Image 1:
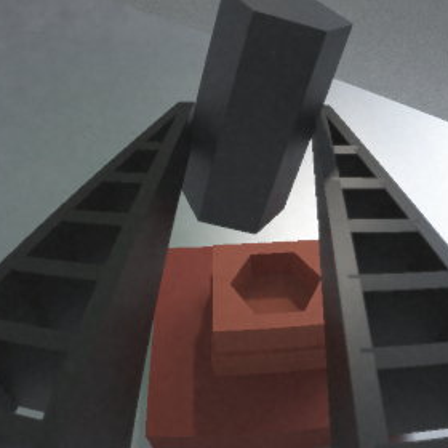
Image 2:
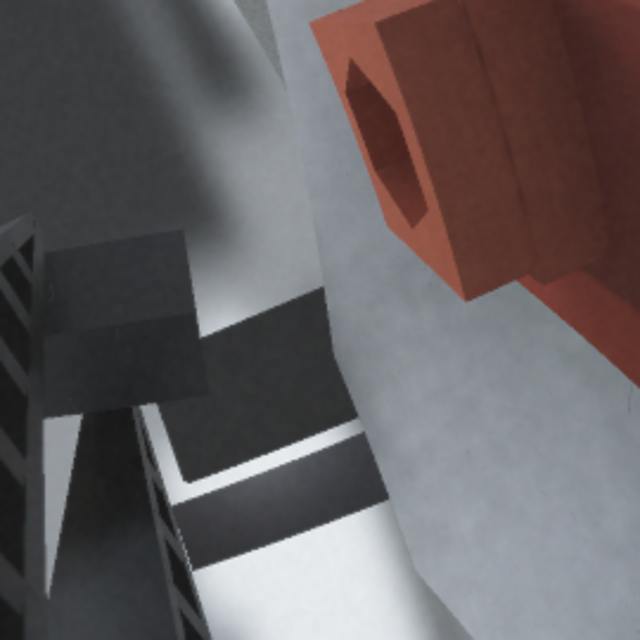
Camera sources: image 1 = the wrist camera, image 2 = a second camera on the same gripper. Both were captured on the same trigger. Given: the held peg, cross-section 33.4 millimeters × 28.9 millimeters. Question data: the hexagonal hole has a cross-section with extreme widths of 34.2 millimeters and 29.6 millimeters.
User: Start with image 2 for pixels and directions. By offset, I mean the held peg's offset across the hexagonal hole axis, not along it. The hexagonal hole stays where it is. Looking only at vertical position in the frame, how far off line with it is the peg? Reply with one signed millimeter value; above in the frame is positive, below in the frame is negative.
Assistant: -14.2 mm
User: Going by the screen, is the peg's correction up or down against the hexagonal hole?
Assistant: The correction is up on the screen.
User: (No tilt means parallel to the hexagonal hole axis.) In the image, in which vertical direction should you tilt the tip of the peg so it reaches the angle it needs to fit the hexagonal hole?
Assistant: Up
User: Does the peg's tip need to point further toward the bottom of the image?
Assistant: No
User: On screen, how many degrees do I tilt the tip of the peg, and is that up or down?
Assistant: 14°, up
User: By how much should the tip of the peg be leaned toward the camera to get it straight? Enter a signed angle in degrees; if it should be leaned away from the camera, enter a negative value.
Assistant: 5°
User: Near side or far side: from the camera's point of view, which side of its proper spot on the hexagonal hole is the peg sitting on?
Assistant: Far side
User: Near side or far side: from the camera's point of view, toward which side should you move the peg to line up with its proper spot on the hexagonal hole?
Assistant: Near side
